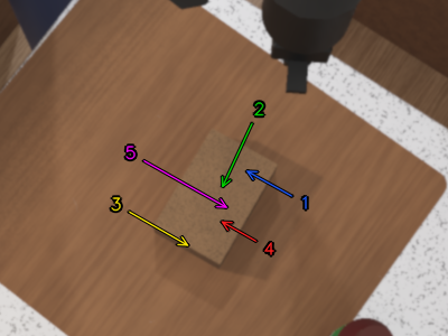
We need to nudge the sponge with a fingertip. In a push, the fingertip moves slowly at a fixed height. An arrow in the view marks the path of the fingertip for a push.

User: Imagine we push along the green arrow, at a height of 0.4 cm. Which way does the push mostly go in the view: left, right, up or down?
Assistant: down

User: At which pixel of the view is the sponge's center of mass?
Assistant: (215, 198)

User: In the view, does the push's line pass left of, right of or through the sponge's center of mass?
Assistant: Through it

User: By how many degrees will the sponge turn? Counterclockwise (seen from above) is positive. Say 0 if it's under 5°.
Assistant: 0
